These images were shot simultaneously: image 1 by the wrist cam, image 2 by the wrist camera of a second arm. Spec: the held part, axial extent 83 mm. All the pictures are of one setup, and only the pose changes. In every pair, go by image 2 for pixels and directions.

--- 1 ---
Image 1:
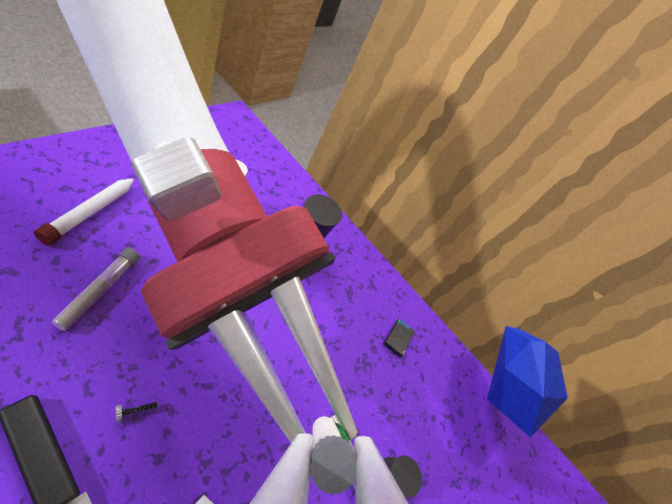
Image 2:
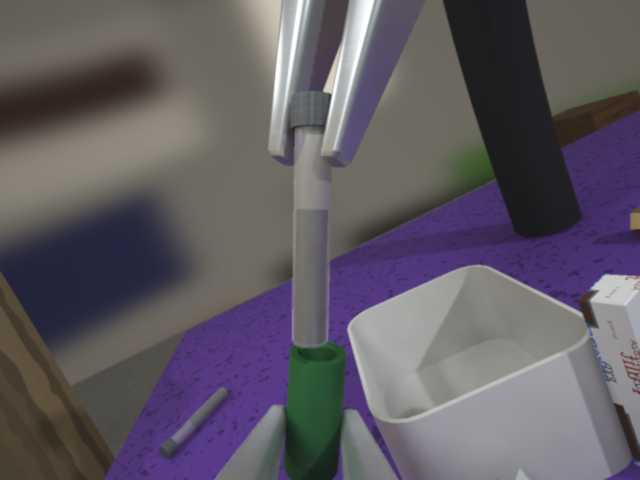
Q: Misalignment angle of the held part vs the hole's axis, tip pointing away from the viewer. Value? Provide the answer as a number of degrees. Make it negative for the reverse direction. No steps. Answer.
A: -3.8

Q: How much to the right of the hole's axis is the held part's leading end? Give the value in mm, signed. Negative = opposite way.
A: -3.3

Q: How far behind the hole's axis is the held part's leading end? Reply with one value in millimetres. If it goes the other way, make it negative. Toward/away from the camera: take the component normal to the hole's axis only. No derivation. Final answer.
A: -11.9

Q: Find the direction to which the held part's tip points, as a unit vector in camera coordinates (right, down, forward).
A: [-0.02, 1.00, 0.05]

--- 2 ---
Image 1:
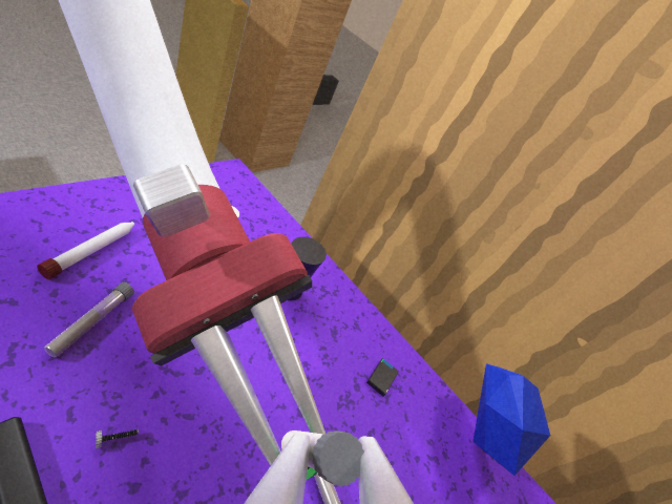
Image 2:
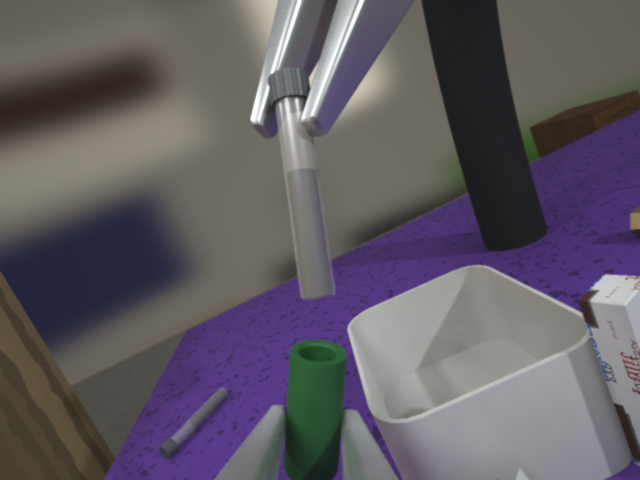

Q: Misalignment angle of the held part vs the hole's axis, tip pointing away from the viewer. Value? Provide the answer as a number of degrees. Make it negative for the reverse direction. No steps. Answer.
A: -13.4

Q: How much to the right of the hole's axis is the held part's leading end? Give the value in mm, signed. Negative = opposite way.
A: -1.1

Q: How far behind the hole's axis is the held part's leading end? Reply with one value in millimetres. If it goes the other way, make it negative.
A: -6.3

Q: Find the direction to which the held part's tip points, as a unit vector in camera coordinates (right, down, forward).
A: [0.14, 0.98, -0.11]

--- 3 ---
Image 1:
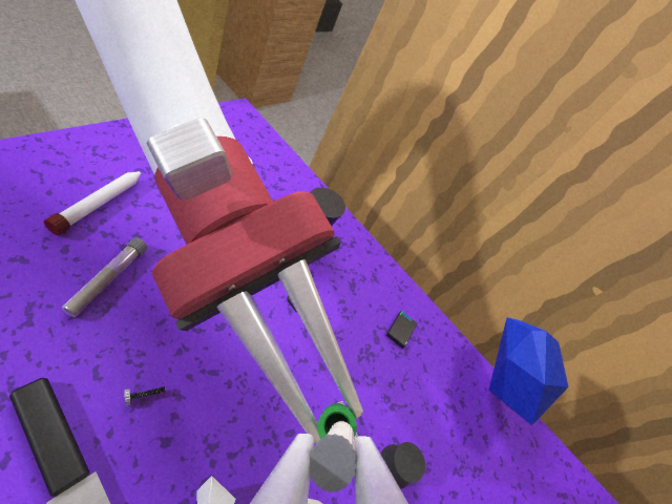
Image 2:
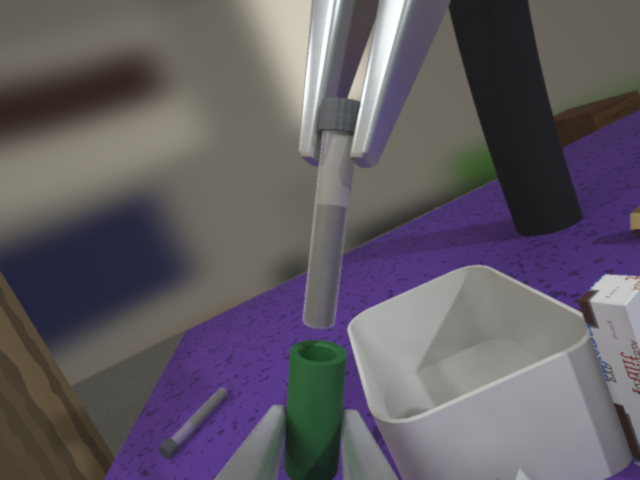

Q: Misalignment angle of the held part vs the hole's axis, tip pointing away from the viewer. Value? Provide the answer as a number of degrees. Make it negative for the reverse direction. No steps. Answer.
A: 0.9

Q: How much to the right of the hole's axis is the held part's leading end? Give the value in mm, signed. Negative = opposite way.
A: -0.6

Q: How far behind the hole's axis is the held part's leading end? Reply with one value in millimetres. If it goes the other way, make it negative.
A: 3.5

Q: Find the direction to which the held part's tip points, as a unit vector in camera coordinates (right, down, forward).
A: [-0.11, 0.98, 0.13]

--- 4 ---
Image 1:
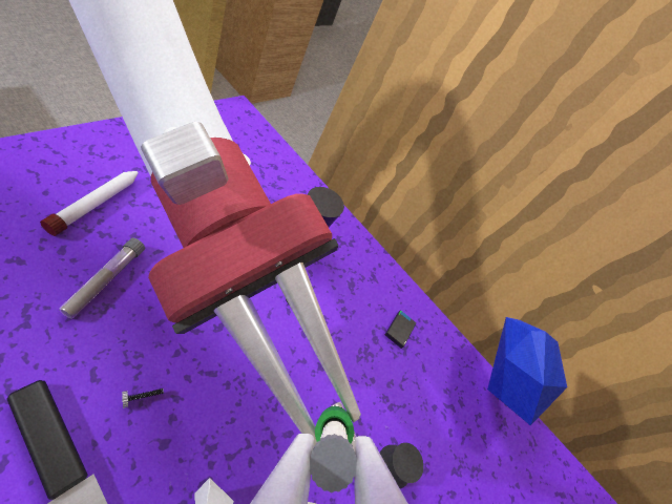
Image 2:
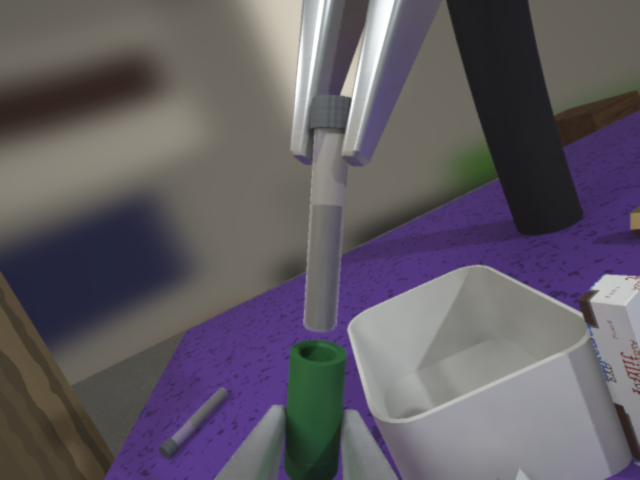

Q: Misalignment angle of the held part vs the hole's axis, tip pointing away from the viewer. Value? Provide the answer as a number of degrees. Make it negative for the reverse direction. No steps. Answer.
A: 0.0

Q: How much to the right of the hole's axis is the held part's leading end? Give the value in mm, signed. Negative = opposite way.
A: 0.0

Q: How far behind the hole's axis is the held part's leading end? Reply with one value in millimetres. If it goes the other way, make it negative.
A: 0.0

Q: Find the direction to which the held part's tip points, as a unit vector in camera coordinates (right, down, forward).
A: [-0.06, 0.99, 0.12]
